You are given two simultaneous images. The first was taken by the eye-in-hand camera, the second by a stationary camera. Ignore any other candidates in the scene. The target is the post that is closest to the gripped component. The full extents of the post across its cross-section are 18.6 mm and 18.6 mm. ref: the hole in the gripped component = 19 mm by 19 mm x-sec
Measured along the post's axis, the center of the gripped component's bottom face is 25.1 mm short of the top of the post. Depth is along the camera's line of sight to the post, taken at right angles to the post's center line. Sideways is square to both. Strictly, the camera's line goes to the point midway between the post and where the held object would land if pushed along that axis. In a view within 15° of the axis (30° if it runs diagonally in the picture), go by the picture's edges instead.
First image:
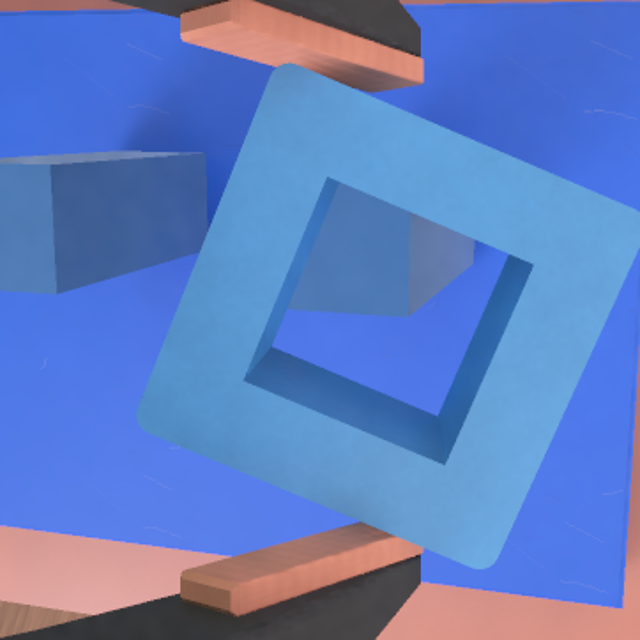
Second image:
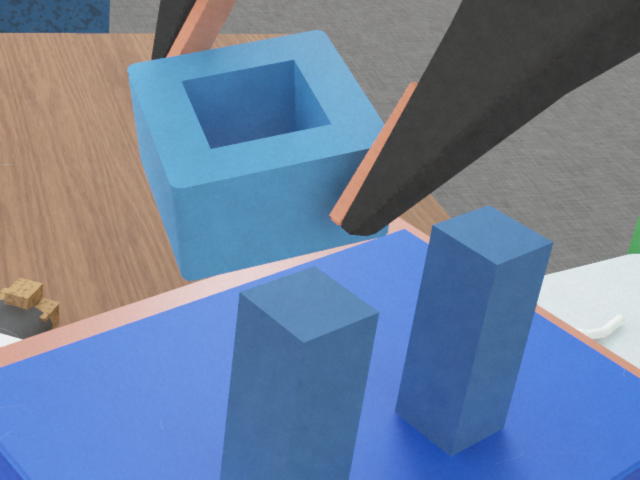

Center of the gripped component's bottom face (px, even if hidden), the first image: [390, 299]
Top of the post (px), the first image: [340, 243]
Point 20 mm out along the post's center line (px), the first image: [288, 265]
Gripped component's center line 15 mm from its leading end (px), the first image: [387, 317]
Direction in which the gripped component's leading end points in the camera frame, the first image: [0.02, -0.12, 0.99]
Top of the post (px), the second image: [309, 302]
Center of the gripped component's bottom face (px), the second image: [259, 194]
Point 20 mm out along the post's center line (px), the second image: [323, 208]
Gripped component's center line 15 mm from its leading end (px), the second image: [255, 121]
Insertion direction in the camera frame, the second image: [-0.12, 0.86, 0.50]
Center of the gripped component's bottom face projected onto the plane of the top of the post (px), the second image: [246, 316]
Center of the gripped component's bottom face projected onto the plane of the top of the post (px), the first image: [438, 265]

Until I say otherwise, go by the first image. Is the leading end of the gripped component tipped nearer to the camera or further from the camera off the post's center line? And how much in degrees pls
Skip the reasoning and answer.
Further, 14°

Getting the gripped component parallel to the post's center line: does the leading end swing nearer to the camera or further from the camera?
Nearer

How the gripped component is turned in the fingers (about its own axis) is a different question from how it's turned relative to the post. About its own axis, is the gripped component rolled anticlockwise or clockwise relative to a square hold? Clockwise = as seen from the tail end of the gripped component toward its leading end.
Clockwise

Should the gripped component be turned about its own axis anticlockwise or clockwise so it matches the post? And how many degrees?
Anticlockwise, 22°

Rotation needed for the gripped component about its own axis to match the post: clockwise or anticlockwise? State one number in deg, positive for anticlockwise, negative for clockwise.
22

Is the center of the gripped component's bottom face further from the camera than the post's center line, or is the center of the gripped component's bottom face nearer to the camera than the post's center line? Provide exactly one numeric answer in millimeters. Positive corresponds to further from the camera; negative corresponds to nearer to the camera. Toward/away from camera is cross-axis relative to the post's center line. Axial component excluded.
-10

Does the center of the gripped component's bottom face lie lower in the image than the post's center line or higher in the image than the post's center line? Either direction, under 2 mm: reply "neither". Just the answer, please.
Lower

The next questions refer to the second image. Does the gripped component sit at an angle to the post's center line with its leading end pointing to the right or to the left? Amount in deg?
Right, 7°

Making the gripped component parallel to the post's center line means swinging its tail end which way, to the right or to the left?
Right

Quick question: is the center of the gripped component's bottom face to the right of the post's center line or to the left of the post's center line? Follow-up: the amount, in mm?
Left, 11 mm

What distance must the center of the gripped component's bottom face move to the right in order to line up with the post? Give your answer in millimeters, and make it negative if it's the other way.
11
